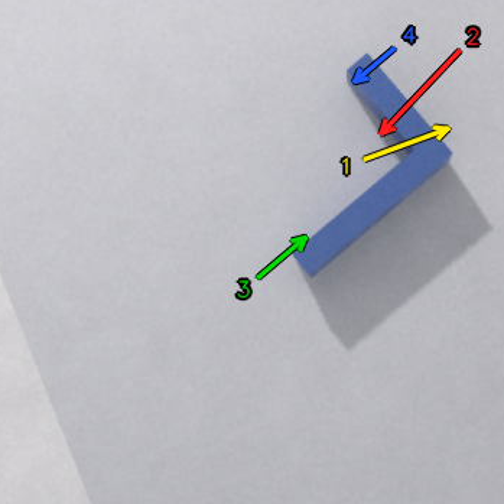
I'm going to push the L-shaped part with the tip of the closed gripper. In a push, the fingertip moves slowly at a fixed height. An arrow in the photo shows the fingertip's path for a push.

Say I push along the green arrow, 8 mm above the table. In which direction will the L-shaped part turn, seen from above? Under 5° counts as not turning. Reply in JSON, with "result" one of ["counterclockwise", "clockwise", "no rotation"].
{"result": "no rotation"}
